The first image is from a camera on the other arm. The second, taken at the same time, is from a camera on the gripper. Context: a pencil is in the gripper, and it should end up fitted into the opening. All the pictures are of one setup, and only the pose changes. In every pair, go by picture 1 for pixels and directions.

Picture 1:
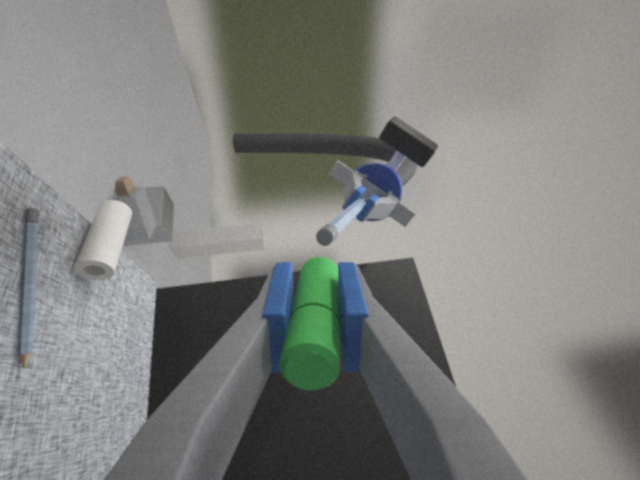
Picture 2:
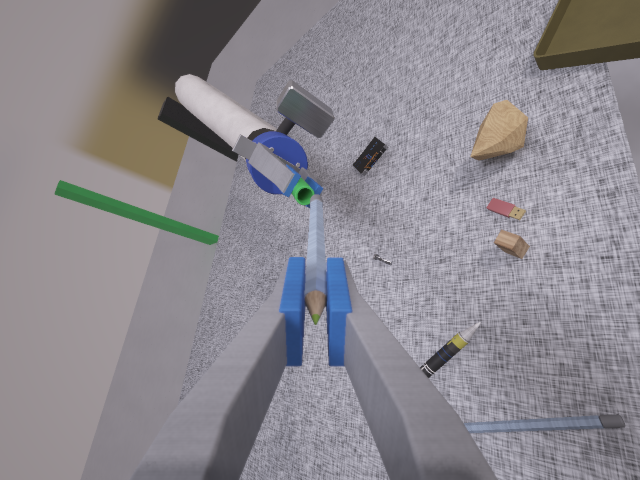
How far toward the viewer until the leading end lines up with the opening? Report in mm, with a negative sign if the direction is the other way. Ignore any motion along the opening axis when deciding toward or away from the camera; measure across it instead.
-5
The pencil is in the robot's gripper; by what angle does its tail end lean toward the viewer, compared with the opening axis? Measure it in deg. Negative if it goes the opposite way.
-6
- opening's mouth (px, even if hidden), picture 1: (319, 273)
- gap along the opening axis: 28 mm

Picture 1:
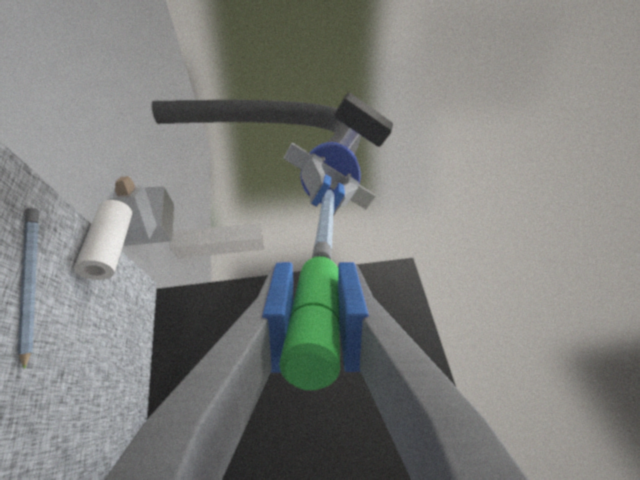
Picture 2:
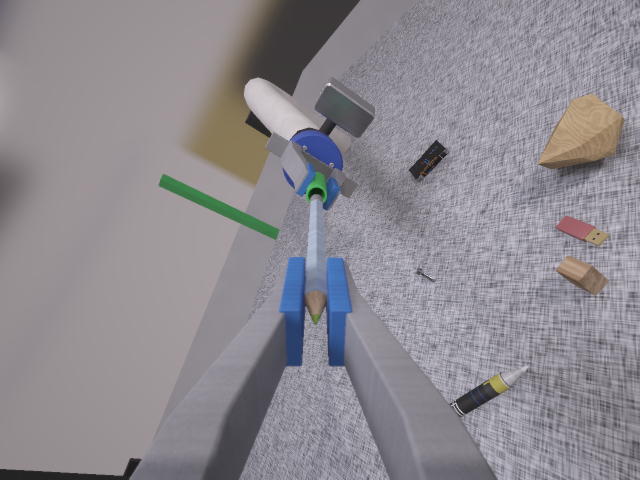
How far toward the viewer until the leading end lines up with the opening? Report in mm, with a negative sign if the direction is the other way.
0
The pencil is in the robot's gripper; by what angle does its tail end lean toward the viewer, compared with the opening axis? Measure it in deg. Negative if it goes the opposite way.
0
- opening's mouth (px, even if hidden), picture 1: (319, 273)
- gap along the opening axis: 12 mm

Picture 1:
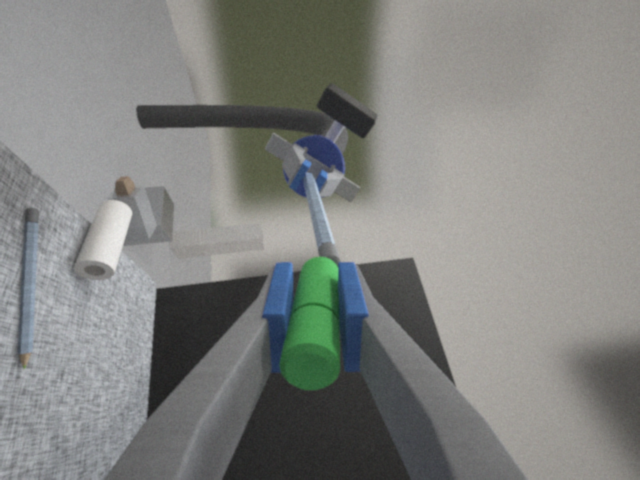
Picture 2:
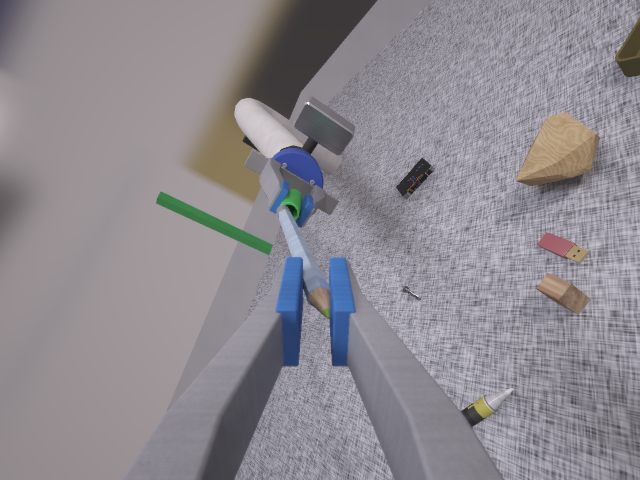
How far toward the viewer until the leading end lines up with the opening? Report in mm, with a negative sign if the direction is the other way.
-1
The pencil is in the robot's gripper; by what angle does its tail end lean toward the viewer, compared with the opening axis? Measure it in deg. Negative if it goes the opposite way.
6
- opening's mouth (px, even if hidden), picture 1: (319, 273)
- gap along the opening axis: 6 mm

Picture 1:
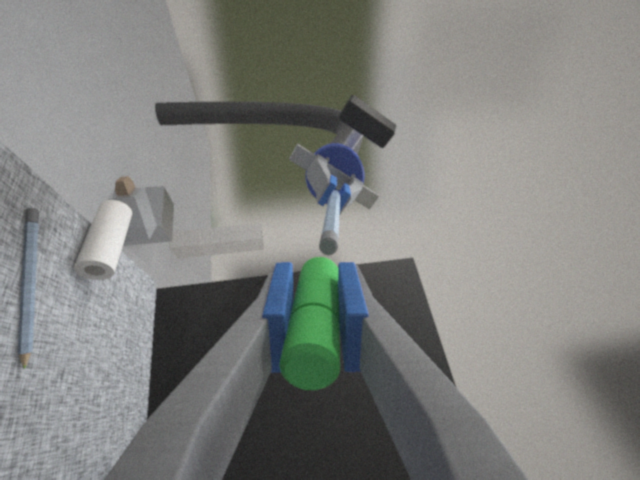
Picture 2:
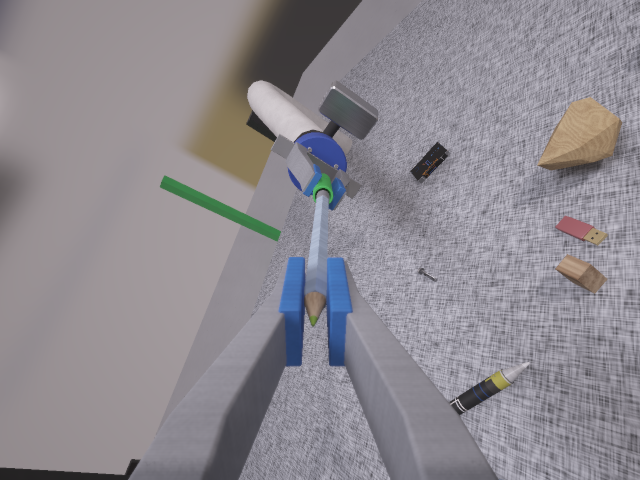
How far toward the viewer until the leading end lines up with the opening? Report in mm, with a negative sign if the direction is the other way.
-4
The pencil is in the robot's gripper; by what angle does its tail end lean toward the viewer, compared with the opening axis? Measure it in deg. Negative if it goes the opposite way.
-3
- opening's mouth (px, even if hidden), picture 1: (319, 273)
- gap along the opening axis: 19 mm
